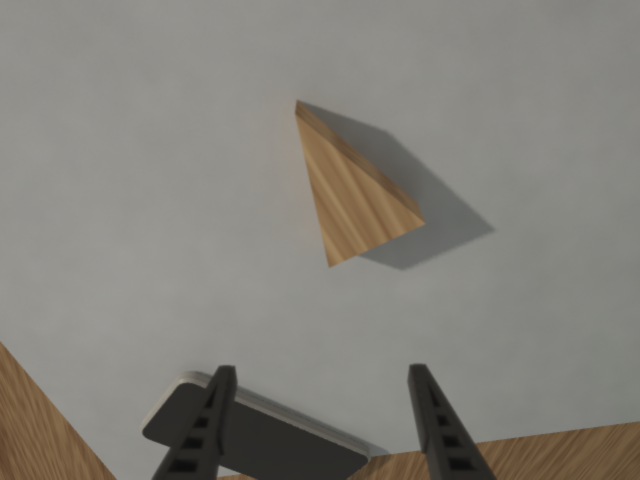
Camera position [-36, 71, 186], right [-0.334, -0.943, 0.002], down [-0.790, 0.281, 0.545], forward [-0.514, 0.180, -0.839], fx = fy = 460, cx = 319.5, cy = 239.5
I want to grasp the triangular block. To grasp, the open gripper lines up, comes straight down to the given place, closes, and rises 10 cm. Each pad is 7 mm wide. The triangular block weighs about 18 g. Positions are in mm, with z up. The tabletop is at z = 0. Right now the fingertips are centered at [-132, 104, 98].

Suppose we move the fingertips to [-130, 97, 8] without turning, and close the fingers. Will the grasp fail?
Yes

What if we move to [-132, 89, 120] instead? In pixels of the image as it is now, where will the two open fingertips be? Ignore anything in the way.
[281, 431] and [485, 429]

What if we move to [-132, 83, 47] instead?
[309, 250] and [440, 249]

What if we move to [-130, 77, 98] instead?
[327, 345] and [507, 344]
